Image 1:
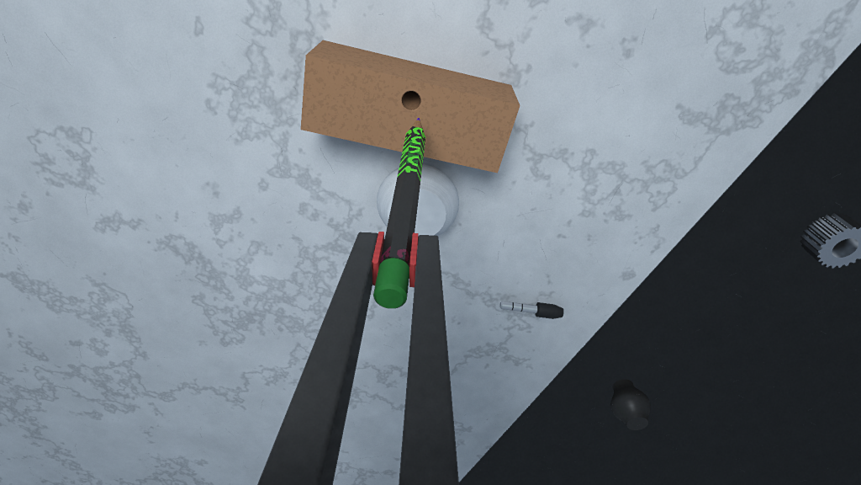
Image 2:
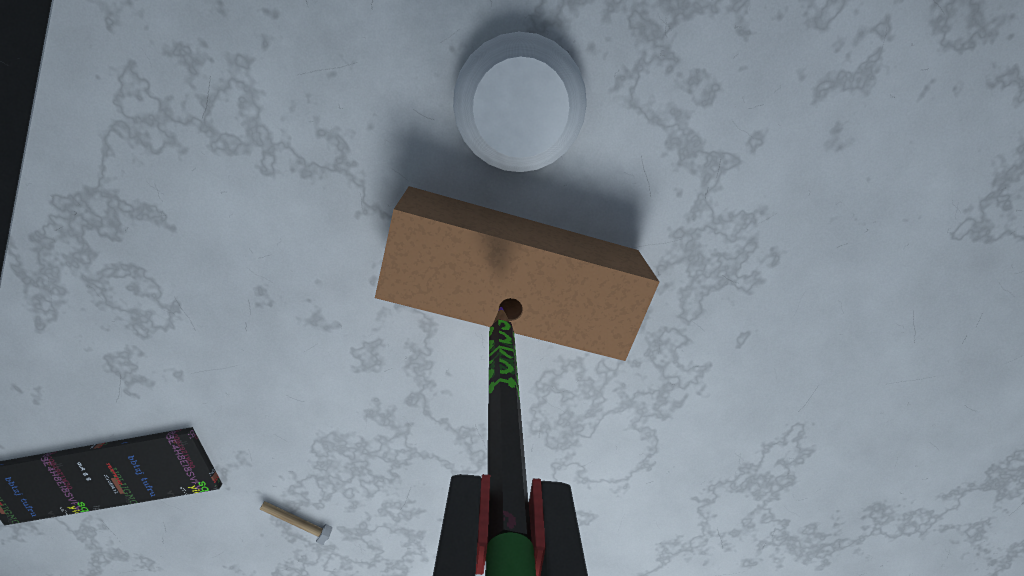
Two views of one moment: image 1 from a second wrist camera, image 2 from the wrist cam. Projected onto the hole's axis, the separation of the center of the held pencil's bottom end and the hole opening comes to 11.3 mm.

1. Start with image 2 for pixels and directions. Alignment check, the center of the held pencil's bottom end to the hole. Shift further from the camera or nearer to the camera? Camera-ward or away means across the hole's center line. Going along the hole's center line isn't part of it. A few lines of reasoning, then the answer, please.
Image 2: leading end at (501, 307), hole at (510, 309)
Image 1: leading end at (418, 118), hole at (411, 100)
Let g be the gap along the axis, d the offset away from image 2's camera, and s the offset to the right in image 2
s ≈ -4.0 mm
In image 2 it looks -0.7 mm out along the axis: 0.43 g + 0.9 d + 0.02 s = -0.7
In image 1 it looks 7.8 mm out along the axis: 0.29 g - 0.91 d + 0.29 s = 7.8
Solving: g = 11.5 mm, d = -6.2 mm
Final answer: further
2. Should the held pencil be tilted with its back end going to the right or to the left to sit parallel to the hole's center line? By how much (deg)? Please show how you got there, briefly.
Leading end at (501, 307)
50 mm back along its center line: (503, 368)
If it were straight, that would be at (501, 373)
The difference has a component of 2.3 px to the right
At about 3.07 px/mm, that's 2.3 / 3.07 = 0.7 mm
Its back end leans asin(0.7 / 50) = 1° that way, so its leading end points to the left
Final answer: 1 degree left
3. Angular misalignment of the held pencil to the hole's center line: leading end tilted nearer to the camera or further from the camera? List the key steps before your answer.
If it were straight, the held pencil would be seen about 26° from end-on
It's seen about 23° from end-on
Its back end leans 26 - 23 = 3° nearer to the camera, so its leading end points further from the camera
Final answer: further
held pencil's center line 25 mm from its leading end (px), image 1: (415, 138)
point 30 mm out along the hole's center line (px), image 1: (407, 119)
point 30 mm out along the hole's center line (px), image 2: (511, 343)
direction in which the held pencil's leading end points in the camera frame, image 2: [-0.03, -0.36, 0.93]
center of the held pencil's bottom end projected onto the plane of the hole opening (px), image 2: (501, 296)
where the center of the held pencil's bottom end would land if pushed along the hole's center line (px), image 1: (419, 111)
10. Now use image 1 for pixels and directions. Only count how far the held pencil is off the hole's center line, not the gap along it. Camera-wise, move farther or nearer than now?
Nearer
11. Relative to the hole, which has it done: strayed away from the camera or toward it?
away
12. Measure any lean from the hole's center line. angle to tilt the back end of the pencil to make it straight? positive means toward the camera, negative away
+3°
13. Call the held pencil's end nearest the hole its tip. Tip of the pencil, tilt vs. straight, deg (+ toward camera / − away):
3°
